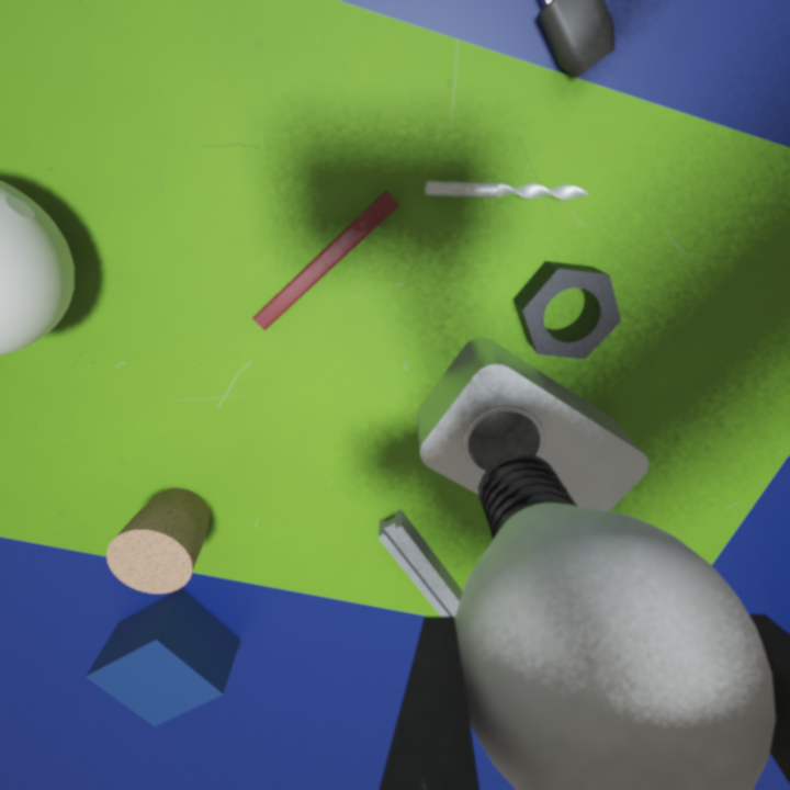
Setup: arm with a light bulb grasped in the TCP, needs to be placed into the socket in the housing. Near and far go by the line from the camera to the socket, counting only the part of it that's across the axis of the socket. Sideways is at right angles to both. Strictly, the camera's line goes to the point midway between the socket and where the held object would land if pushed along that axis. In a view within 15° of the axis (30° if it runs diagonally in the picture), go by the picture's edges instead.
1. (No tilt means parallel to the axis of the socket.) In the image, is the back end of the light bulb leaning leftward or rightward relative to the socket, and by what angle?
Rightward, 2°
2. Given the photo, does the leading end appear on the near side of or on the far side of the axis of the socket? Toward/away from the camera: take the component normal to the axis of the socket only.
Near side
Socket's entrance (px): [504, 443]
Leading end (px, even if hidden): [517, 486]
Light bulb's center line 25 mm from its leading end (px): [541, 539]
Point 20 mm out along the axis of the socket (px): [516, 473]
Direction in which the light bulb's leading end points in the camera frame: [-0.05, -0.41, 0.91]
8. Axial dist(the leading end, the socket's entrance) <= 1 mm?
No
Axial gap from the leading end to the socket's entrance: 29 mm
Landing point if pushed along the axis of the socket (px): [498, 440]
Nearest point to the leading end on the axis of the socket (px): [523, 490]
